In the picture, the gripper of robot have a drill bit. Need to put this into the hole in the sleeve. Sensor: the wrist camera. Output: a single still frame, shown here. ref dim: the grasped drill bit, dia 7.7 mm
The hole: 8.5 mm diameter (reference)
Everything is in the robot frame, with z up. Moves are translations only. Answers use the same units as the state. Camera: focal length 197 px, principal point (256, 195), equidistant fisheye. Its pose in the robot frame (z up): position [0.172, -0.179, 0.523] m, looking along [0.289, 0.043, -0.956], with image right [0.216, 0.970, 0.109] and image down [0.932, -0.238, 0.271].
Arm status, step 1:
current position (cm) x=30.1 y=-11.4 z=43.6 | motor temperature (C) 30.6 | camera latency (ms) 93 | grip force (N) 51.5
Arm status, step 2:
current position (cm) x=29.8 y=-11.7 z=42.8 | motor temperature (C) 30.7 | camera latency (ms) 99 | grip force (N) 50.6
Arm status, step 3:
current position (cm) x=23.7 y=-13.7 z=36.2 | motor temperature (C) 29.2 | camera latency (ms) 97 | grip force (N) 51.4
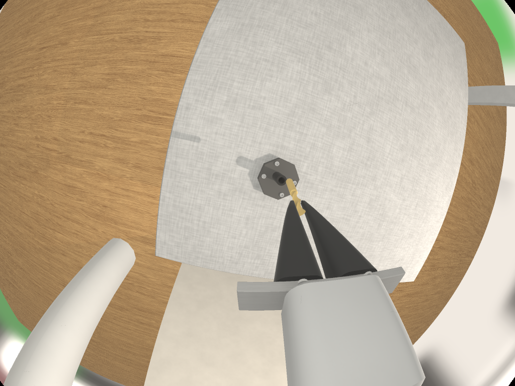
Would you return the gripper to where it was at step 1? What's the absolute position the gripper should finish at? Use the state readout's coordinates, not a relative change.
x=30.1 y=-11.4 z=43.6
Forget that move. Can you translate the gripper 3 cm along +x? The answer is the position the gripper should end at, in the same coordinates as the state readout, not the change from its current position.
x=26.7 y=-13.7 z=36.2
